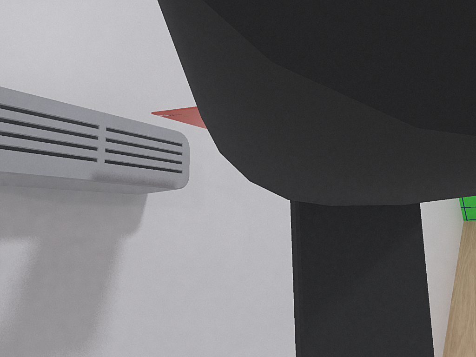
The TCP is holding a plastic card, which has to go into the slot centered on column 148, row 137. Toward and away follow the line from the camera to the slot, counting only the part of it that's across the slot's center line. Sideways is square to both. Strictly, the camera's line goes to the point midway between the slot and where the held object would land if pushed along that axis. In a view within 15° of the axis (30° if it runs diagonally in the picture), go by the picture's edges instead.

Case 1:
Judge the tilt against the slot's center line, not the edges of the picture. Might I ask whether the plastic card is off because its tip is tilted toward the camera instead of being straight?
No
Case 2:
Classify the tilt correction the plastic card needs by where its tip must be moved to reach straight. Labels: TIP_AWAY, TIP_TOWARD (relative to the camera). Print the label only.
TIP_TOWARD
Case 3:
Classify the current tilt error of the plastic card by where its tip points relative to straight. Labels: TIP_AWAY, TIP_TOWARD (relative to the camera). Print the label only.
TIP_AWAY
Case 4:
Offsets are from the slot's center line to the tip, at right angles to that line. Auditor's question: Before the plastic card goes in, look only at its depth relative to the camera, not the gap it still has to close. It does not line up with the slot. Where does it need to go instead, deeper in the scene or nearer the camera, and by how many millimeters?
Nearer the camera, 2.2 mm
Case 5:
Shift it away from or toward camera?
Toward
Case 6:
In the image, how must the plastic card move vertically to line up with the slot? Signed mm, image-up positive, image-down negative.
+1.2 mm
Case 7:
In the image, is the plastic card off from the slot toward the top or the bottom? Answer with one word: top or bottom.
bottom
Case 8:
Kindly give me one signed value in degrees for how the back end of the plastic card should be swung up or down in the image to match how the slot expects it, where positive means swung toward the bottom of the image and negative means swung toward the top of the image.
-9°
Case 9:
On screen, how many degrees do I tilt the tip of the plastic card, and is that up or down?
9°, down
